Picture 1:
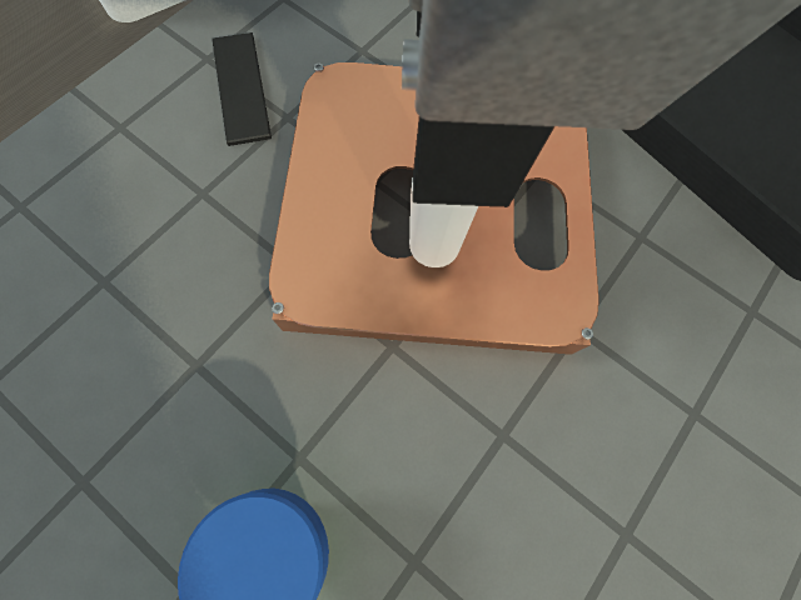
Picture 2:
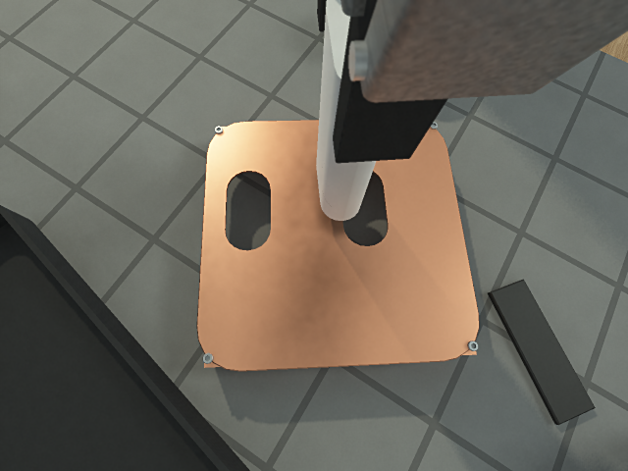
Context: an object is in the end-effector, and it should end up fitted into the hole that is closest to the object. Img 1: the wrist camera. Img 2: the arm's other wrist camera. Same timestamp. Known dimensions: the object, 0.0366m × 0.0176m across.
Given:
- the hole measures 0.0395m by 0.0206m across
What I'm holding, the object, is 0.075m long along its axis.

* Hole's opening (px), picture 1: x=400, y=210
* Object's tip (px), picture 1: x=434, y=219
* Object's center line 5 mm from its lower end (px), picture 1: x=436, y=212
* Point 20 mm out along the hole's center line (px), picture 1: x=402, y=180
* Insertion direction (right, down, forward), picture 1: [-0.04, 0.32, 0.95]
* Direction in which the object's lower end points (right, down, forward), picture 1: [-0.03, 0.28, 0.96]
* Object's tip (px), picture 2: x=337, y=183
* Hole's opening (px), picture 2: x=363, y=205
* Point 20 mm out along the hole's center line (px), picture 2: x=371, y=186
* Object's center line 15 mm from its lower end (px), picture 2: x=341, y=165
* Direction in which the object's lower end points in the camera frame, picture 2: [-0.02, 0.36, 0.93]
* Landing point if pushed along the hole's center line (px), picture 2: x=336, y=191
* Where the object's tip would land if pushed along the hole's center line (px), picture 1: x=432, y=230
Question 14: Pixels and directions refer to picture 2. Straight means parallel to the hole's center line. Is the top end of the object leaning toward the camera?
No
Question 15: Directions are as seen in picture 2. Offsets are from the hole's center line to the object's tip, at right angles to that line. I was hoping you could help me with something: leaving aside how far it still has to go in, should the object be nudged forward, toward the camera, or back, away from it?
forward
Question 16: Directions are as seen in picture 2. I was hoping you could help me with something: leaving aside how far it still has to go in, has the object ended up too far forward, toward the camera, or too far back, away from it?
back
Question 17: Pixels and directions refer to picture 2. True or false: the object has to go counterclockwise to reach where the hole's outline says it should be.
False.
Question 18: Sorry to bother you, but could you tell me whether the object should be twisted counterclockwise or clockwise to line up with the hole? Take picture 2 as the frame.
Clockwise
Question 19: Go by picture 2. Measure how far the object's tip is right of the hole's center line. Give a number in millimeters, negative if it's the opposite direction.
-14.3
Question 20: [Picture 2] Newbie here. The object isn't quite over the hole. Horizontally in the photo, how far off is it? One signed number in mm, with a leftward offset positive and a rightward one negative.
+14.3 mm
